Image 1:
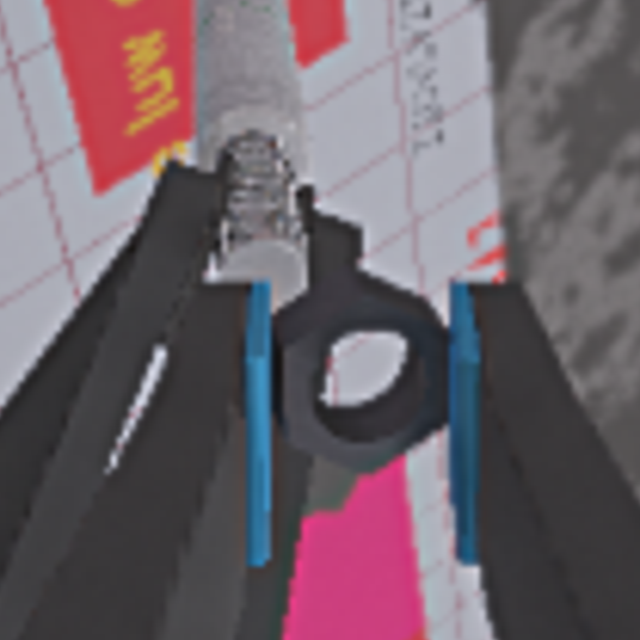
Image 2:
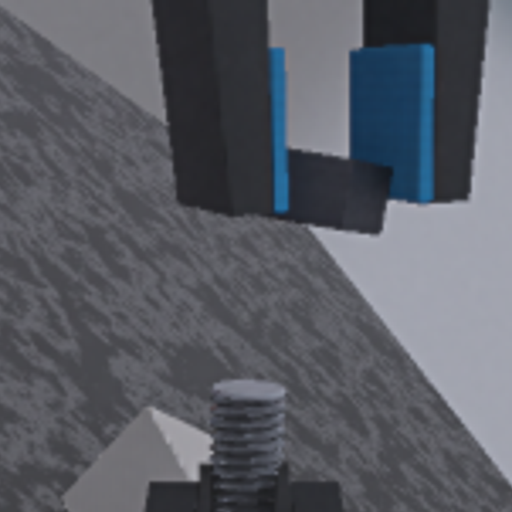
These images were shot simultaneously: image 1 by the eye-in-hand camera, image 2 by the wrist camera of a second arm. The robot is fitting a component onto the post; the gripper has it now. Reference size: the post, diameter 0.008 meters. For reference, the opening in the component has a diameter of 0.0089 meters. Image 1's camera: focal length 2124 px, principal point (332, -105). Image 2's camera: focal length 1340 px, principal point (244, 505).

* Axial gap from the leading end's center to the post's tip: 16.4 mm
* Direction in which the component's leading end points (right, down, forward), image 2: [-0.17, 0.96, 0.23]
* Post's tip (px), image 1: (262, 280)
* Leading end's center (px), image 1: (349, 350)
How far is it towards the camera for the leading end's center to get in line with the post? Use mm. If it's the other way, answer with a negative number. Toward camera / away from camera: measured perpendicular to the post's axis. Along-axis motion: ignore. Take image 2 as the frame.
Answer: 3.0
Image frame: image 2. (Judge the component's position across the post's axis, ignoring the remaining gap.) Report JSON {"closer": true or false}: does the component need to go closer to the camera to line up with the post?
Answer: {"closer": true}
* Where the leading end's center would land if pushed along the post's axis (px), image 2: (301, 383)
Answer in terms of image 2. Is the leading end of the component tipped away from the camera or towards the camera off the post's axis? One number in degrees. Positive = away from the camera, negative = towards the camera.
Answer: -3
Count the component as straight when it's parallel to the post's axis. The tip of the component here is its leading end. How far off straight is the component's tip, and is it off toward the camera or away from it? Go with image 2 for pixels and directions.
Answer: 3°, toward the camera
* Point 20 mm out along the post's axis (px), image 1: (271, 380)
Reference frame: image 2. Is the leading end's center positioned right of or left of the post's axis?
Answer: Right
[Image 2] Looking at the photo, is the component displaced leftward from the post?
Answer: No
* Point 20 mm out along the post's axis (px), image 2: (255, 186)
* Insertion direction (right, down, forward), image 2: [-0.03, 0.96, 0.28]
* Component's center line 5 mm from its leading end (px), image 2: (317, 173)
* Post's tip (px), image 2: (248, 387)
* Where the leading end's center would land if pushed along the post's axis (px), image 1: (335, 271)
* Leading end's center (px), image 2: (308, 223)
